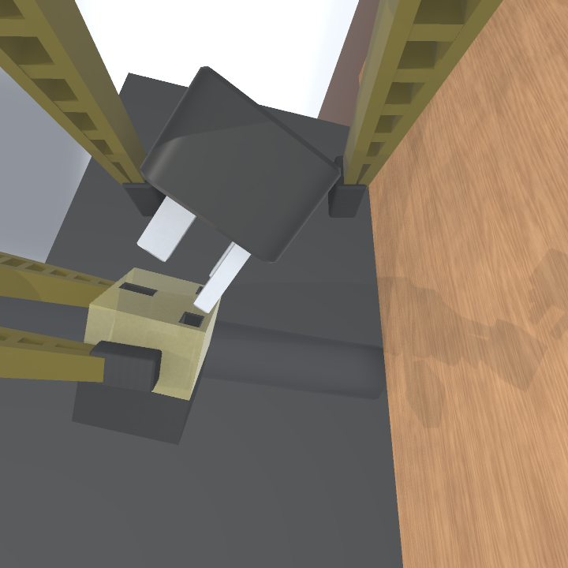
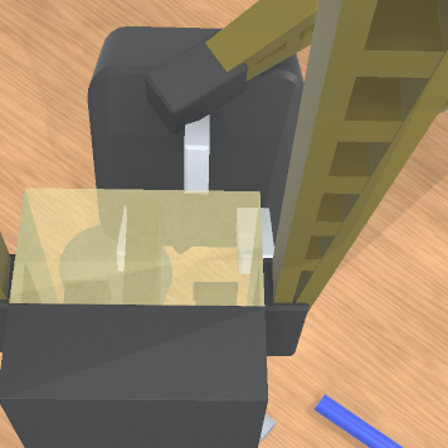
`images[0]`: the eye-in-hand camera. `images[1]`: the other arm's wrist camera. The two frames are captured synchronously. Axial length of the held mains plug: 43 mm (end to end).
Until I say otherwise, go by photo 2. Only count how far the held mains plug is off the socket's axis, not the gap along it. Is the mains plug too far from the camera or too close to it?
Too far from the camera, by 2.7 mm.
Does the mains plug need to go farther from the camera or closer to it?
Closer to the camera, by 2.7 mm.
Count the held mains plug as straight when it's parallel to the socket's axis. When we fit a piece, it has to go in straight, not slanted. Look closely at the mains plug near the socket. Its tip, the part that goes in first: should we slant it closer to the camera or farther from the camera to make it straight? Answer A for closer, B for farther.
B
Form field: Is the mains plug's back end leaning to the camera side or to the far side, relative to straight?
The back end leans 20° to the far side.
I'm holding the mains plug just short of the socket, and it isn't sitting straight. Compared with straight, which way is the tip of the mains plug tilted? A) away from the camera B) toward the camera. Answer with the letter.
B
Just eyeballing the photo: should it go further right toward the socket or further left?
It should go further left.
